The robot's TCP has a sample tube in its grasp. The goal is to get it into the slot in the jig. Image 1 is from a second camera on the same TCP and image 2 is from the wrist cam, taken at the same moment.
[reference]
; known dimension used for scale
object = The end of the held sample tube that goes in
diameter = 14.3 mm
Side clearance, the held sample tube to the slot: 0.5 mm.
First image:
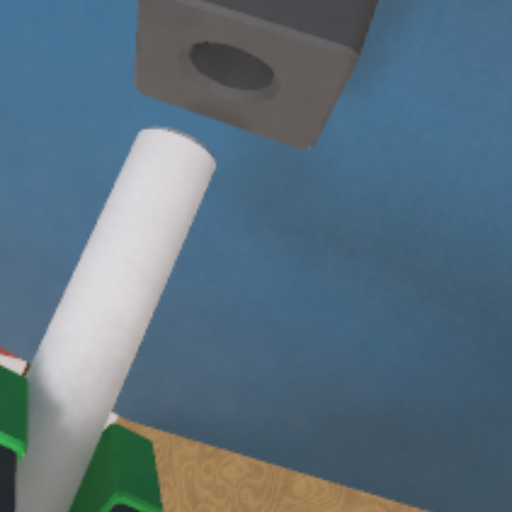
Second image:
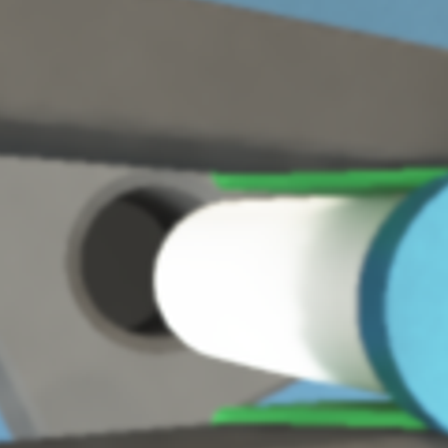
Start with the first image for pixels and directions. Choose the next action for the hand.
Move the sample tube 3.3 mm right and 3.0 mm to the near side. Then push it straight in.
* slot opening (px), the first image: (228, 73)
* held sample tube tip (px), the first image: (178, 146)
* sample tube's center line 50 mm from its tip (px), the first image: (56, 420)
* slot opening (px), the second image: (159, 261)
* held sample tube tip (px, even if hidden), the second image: (230, 279)
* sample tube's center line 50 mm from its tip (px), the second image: (389, 294)
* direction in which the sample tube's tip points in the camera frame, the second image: [-0.36, -0.03, 0.93]
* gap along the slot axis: 15.0 mm
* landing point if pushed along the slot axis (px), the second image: (199, 280)
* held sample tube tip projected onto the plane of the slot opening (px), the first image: (207, 74)
